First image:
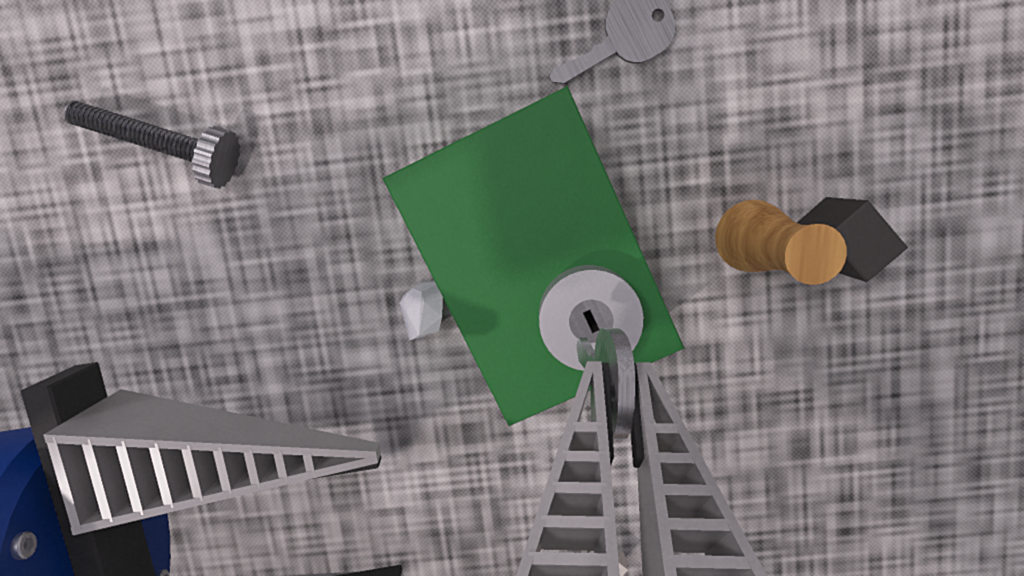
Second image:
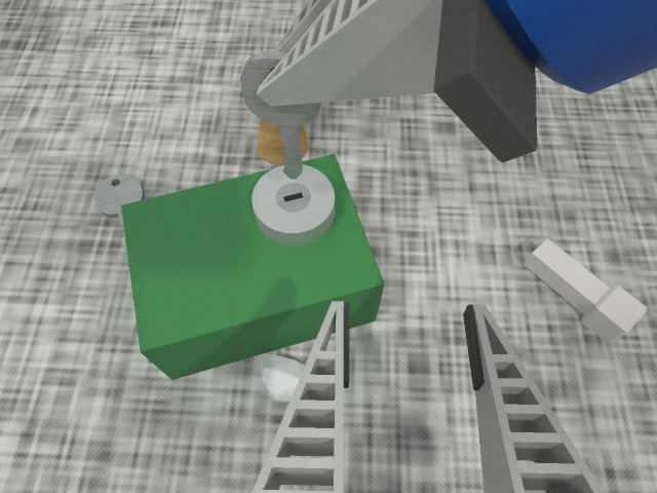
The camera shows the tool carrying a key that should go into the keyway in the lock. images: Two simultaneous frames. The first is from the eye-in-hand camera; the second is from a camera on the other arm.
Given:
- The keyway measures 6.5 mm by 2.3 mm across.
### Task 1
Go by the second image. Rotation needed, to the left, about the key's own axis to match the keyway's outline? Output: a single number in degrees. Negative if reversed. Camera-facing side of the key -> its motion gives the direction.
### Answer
-26
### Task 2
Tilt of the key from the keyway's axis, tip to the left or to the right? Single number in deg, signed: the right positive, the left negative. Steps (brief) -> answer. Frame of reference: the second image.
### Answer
Tip at (293, 176)
30 mm back along its center line: (283, 98)
If it were straight, that would be at (286, 108)
The difference has a component of 1.9 px to the left
At about 3.85 px/mm, that's 1.9 / 3.85 = 0.5 mm
Its rear end leans asin(0.5 / 30) = 1° that way, so its tip points to the right
Answer: 1
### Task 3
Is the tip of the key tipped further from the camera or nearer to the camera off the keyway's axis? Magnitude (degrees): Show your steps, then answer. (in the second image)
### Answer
Tip at (293, 176)
30 mm back along its center line: (283, 98)
If it were straight, that would be at (286, 108)
The difference has a component of 11.1 px further from the camera
At about 2.9 px/mm, that's 11.1 / 2.9 = 3.8 mm
Its rear end leans asin(3.8 / 30) = 7° that way, so its tip points nearer to the camera
Answer: 7° nearer
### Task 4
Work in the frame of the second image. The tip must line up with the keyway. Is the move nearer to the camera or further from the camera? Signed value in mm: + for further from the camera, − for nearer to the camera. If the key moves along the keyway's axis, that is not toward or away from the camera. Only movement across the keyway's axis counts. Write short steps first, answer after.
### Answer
The second image: tip at (293, 176), keyway at (293, 197)
The first image: tip at (580, 345), keyway at (591, 321)
Let g be the gap along the axis, d the offset away from the second image's camera, and s the offset to the right in the second image
s ≈ 0.7 mm
In the second image it looks 6.3 mm out along the axis: 0.55 g + 0.83 d = 6.3
In the first image it looks -4.6 mm across the axis (right is positive): 0.99 d - 0.11 s = -4.6
Solving: g = 18.3 mm, d = -4.6 mm
Answer: 4.6
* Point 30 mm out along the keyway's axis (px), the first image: (603, 351)
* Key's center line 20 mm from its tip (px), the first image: (598, 366)
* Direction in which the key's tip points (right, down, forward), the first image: [-0.10, -0.14, 0.99]
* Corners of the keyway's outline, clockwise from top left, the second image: (283, 196), (301, 192), (303, 197), (285, 202)
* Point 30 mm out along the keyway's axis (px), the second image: (287, 140)
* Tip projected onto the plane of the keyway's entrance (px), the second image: (296, 208)
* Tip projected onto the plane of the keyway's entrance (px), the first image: (575, 327)
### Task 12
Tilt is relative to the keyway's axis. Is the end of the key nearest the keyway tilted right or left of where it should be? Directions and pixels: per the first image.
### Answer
left
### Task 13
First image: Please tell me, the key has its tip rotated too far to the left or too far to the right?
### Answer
Too far to the left.
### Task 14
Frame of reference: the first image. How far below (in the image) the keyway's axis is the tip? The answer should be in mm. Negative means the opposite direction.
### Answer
1.9
